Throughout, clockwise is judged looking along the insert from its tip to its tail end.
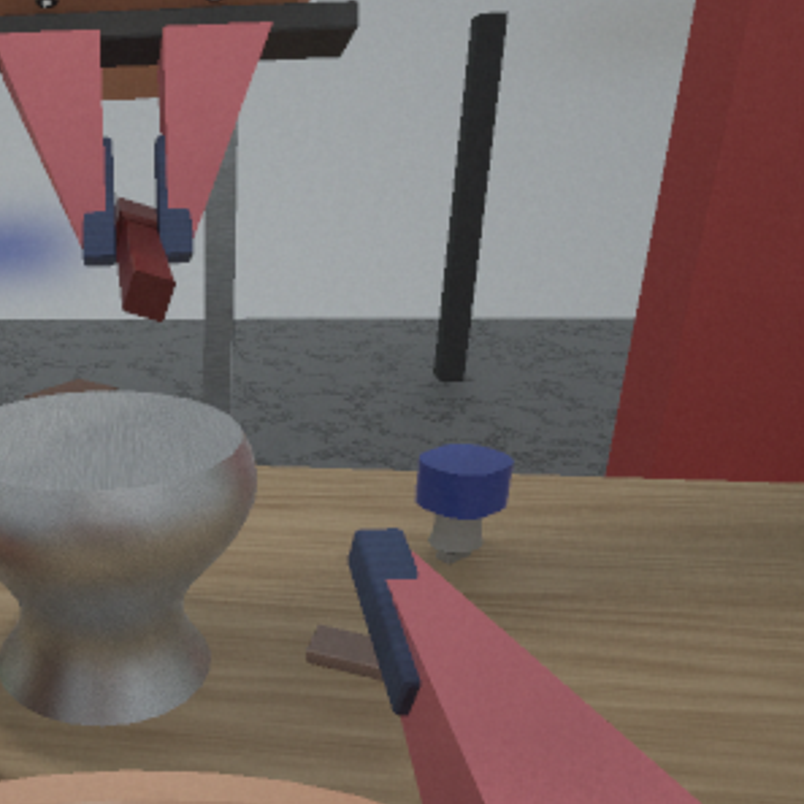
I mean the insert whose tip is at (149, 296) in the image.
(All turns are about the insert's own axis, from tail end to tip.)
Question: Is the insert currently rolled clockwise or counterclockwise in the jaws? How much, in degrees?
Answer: 19° clockwise
